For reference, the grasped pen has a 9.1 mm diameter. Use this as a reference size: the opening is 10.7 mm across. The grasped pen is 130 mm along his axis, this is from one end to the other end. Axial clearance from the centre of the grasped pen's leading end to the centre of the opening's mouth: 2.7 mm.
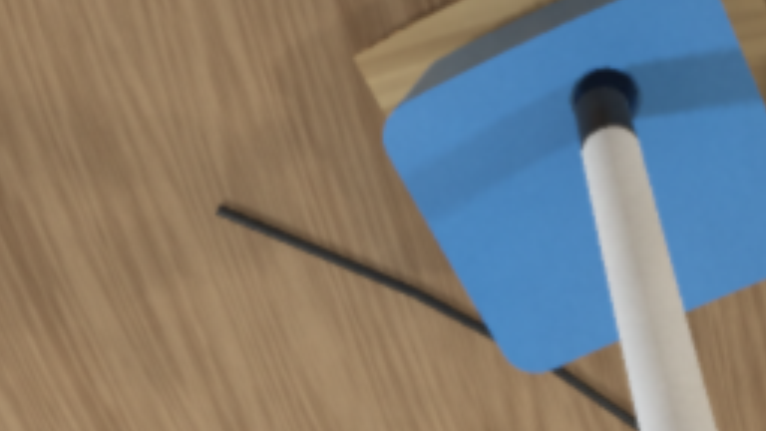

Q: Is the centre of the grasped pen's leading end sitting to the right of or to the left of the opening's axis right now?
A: Left

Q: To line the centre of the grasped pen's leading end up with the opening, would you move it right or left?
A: Right

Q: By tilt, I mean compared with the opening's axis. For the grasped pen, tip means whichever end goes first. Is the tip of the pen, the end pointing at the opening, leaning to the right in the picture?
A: No

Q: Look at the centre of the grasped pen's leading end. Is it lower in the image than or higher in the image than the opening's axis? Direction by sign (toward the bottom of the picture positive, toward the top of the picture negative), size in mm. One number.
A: 0.7

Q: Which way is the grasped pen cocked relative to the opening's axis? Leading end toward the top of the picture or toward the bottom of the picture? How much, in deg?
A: Up, 20 deg

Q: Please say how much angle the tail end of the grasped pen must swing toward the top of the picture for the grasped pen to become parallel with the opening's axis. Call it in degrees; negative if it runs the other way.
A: 20

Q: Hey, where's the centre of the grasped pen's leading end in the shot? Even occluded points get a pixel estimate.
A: (600, 106)

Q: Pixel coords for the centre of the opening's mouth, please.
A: (606, 98)

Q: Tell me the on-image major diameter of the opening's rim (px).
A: 64 px

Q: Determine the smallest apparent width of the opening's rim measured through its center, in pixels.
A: 60 px

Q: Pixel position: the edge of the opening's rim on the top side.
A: (604, 68)

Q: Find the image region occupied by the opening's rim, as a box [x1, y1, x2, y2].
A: [574, 68, 637, 128]

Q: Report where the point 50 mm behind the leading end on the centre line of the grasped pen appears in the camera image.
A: (648, 307)

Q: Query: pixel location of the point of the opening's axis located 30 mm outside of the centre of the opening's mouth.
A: (602, 146)

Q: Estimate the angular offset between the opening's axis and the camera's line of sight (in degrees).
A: 13 deg

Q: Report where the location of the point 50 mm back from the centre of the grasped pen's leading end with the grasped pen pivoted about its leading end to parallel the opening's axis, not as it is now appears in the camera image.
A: (592, 201)

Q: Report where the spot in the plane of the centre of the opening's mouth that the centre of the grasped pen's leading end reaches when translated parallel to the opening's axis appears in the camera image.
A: (601, 103)

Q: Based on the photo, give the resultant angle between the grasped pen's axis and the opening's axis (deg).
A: 21 deg
